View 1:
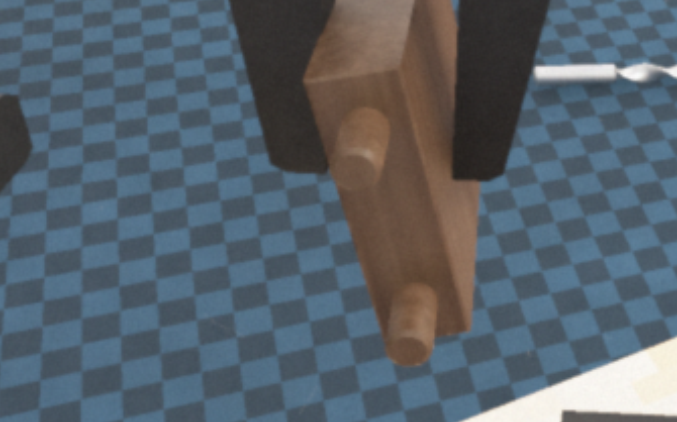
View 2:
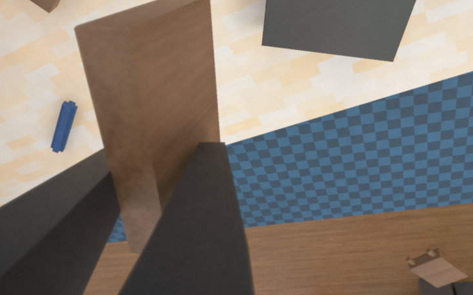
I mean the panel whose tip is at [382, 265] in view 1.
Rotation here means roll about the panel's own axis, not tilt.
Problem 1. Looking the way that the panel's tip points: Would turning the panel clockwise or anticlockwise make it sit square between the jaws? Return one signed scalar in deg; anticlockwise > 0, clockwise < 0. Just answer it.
14

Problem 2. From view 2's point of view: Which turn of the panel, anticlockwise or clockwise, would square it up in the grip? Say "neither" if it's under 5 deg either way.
Anticlockwise

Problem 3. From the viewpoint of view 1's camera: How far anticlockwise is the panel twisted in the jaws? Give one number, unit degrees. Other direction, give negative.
14

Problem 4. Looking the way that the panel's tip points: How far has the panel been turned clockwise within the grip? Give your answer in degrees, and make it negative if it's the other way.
14

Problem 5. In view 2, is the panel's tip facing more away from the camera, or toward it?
Away

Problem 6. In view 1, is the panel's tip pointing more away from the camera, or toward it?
Toward
